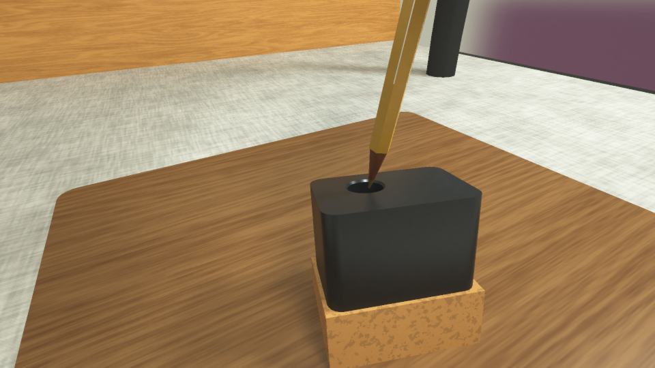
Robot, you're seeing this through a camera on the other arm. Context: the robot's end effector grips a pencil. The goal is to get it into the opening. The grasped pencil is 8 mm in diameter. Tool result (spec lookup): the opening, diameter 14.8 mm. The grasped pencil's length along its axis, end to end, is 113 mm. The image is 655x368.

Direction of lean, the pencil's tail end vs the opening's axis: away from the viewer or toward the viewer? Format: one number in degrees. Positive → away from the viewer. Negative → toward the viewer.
-18

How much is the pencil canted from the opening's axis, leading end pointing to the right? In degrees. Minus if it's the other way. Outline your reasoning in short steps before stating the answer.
Leading end at [369, 187]
50 mm back along its center line: [400, 62]
If it were straight, that would be at [366, 54]
The difference has a component of 31.9 px to the right
At about 3.08 px/mm, that's 31.9 / 3.08 = 10.4 mm
Its tail end leans asin(10.4 / 50) = 12° that way, so its leading end points to the left
Answer: -12

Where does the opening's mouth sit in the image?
[365, 185]

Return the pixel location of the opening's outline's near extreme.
[365, 192]

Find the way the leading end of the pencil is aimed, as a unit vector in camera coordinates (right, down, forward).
[-0.12, 0.78, 0.62]

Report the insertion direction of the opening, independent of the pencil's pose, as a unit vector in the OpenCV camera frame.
[0.06, 0.94, 0.34]

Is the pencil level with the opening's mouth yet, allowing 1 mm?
Yes

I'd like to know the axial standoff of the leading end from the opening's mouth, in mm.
0.5 mm

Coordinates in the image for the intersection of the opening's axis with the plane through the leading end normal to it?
[365, 184]

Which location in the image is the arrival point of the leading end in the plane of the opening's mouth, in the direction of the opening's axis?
[369, 188]

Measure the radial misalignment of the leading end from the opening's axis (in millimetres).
3.7 mm
